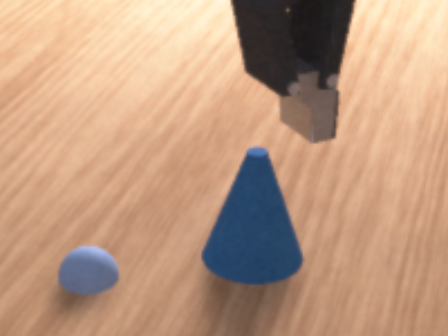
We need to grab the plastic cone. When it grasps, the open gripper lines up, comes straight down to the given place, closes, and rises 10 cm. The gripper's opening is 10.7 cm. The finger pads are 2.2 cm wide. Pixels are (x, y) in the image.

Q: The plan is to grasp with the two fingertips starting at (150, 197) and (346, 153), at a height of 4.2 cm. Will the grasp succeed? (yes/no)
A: yes
